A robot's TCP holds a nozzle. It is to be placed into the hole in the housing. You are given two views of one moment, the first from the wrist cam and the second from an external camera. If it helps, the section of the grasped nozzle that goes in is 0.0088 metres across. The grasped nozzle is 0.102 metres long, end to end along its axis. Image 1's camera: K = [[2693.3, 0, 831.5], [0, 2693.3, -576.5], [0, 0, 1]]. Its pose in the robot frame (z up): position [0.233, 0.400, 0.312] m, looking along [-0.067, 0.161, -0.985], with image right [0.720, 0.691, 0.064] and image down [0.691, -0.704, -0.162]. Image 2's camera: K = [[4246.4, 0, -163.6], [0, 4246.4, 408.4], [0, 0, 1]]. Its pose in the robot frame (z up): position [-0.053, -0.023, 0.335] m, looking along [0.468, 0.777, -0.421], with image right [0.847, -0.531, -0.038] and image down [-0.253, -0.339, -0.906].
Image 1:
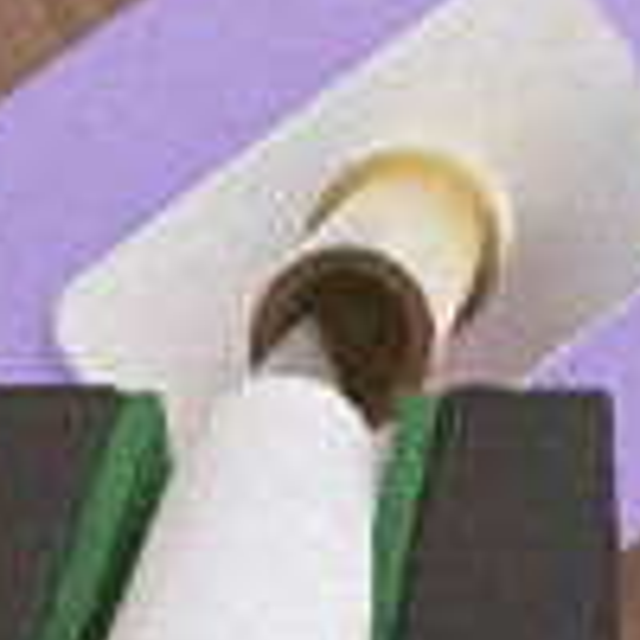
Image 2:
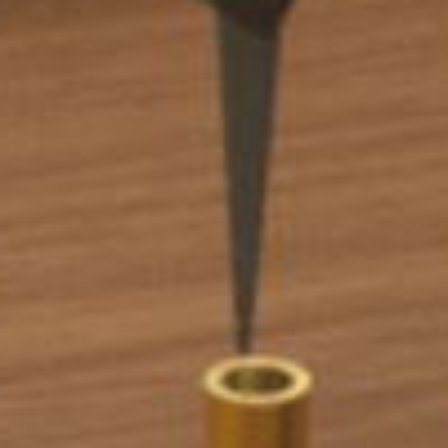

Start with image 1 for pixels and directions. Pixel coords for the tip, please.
(307, 331)
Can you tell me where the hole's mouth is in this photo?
(342, 341)
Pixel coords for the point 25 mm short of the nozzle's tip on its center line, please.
(292, 401)
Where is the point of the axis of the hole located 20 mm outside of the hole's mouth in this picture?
(305, 396)
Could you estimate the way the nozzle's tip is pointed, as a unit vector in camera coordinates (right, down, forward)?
[-0.15, 0.16, 0.97]
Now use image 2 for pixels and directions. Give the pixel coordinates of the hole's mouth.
(257, 380)
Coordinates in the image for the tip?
(243, 353)
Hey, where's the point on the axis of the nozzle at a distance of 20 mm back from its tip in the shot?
(246, 198)
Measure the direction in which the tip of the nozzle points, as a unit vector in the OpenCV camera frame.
[0.02, 0.94, 0.34]
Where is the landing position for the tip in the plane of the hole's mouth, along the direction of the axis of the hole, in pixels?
(243, 385)
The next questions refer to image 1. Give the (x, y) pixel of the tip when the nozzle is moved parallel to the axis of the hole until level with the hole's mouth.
(316, 320)
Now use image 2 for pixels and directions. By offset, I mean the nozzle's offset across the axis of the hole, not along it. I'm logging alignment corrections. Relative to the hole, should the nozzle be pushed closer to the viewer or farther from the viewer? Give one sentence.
It should be pushed farther from the viewer.
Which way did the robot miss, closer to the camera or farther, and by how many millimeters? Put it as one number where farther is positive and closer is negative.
-1.6 mm
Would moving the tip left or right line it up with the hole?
Right
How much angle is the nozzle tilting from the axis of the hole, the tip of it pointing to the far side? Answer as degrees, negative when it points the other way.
-5
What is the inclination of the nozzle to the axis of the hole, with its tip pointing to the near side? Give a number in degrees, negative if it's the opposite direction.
5
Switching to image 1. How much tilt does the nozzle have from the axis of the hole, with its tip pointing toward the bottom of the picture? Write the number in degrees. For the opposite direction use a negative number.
0
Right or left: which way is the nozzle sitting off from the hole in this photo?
left
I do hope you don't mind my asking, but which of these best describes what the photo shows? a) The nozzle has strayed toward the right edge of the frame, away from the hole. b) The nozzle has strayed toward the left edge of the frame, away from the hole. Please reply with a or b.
b
